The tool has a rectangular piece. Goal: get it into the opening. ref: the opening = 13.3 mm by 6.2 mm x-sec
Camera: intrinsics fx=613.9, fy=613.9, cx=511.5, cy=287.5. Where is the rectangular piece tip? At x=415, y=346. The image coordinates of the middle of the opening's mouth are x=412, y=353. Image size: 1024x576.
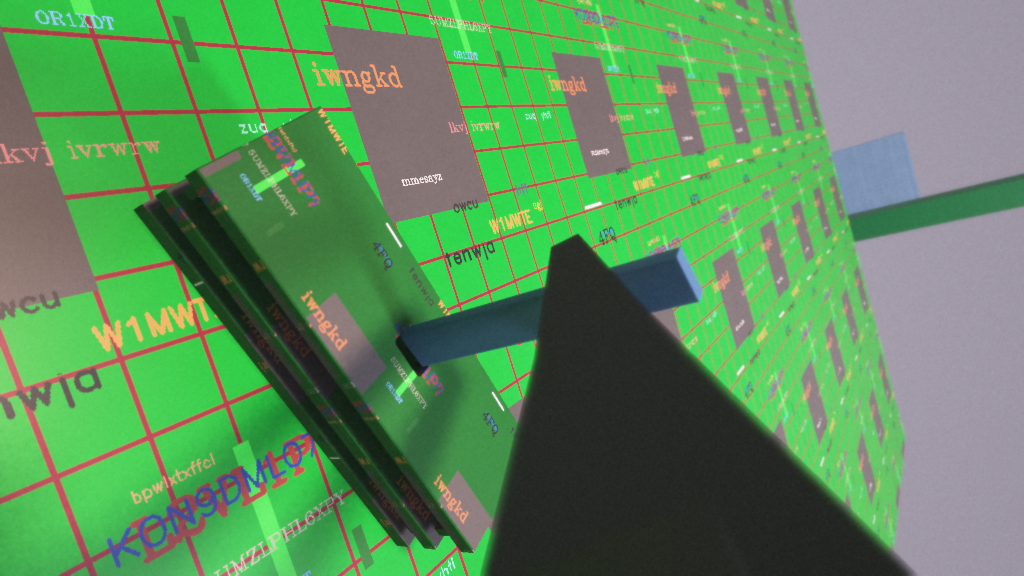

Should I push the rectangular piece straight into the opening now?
No. Tilt the rectangular piece's tail end 3° down in the image, pivoting on its tip. Roll it 2° clockwise, as seen from its tail end. Move the rectangular piece 1.7 mm down in the image and 1.2 mm closer to the camera. Then guide it straight in.
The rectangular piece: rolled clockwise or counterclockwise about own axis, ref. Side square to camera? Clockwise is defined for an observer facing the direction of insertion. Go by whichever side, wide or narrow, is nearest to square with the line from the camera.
Counterclockwise
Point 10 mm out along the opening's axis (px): x=437, y=348
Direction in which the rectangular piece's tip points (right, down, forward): [-0.78, 0.24, 0.58]
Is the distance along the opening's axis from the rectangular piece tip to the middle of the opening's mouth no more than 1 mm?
Yes
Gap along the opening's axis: 0.4 mm
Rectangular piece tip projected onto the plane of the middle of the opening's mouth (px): x=414, y=346
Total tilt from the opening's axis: 3°
